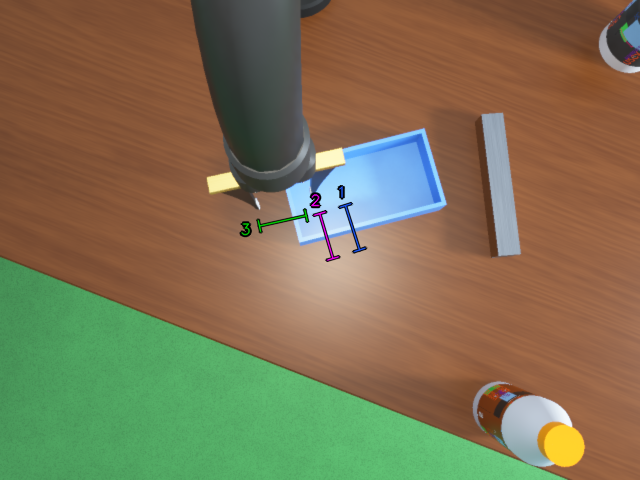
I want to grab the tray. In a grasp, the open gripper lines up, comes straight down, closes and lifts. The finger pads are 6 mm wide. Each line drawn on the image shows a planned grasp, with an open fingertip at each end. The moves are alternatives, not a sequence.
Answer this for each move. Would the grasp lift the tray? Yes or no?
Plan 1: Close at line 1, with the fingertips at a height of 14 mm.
Yes
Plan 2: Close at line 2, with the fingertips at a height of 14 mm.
Yes
